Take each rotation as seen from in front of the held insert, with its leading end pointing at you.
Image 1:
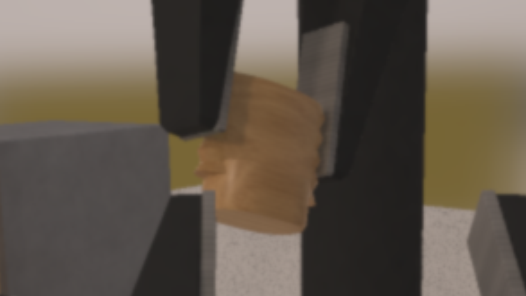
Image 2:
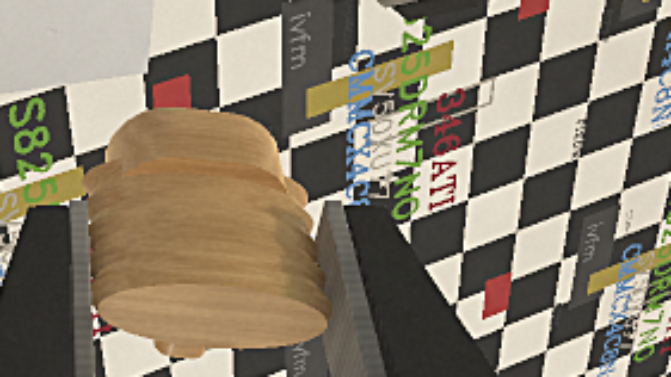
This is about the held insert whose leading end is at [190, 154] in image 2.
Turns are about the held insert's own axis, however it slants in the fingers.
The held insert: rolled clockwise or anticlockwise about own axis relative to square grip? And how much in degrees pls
anticlockwise, 8°
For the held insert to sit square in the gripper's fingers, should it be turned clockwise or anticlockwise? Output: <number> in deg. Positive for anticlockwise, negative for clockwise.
-8
